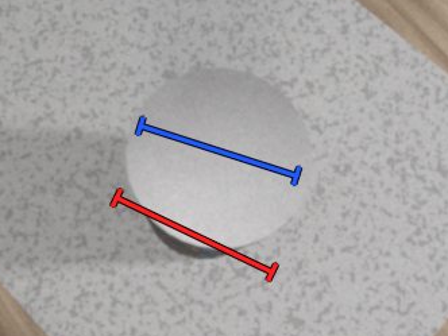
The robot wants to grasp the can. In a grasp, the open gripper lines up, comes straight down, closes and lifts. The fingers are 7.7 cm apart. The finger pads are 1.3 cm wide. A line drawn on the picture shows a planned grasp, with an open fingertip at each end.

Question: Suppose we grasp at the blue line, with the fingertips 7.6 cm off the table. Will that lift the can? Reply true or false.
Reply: true
